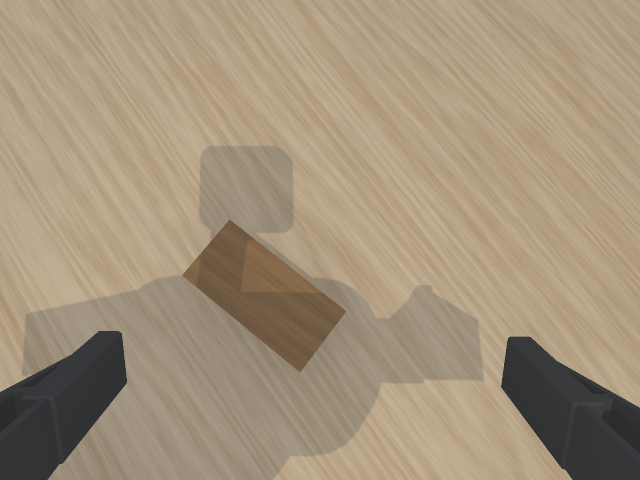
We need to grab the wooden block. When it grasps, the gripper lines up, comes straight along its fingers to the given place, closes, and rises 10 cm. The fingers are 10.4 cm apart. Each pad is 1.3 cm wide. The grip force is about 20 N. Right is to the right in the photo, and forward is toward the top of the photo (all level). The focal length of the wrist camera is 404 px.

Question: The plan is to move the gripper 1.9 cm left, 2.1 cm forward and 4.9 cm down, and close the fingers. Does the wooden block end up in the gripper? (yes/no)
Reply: yes

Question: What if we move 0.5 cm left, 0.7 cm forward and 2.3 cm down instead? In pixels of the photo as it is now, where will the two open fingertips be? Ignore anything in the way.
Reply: [144, 330] and [456, 335]

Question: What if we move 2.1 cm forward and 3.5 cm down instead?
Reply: [174, 291] and [455, 295]

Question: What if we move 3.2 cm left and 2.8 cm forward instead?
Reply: [23, 256] and [385, 261]

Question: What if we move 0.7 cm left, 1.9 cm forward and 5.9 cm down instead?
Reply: [177, 300] and [420, 303]

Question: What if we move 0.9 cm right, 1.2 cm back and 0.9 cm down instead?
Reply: [166, 398] and [524, 402]

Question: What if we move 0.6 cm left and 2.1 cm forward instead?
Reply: [109, 280] and [474, 285]
